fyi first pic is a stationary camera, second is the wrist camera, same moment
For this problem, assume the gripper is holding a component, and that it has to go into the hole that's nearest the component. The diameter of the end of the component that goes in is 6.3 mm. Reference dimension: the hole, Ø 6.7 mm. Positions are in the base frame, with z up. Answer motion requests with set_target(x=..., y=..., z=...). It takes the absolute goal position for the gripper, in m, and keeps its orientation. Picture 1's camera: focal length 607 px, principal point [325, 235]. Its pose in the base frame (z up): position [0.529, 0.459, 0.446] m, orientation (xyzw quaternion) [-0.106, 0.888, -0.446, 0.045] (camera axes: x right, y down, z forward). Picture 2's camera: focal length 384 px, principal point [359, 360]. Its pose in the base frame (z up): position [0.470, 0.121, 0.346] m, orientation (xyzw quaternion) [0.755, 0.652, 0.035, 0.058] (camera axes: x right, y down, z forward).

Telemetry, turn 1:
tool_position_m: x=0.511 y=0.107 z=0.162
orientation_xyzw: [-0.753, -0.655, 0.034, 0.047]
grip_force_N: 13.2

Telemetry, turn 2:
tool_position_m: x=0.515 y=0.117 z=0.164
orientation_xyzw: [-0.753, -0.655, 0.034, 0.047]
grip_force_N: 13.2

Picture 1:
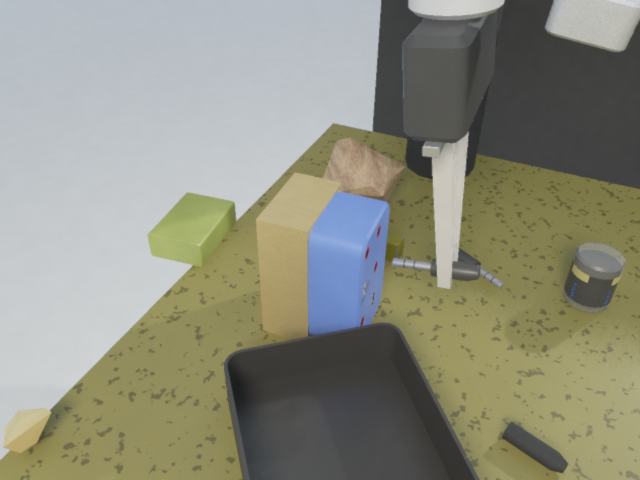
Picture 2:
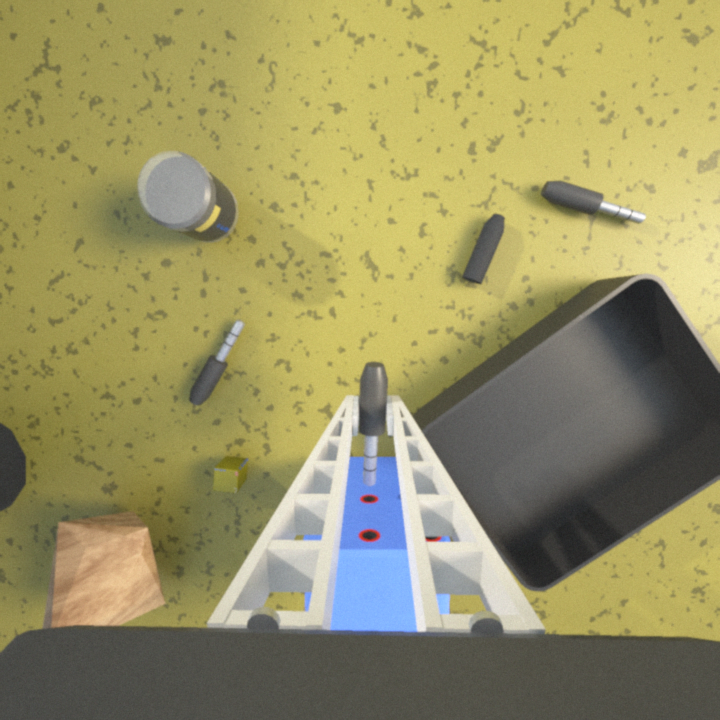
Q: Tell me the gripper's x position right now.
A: 0.515 m
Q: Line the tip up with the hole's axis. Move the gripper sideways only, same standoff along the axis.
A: set_target(x=0.515, y=0.117, z=0.155)
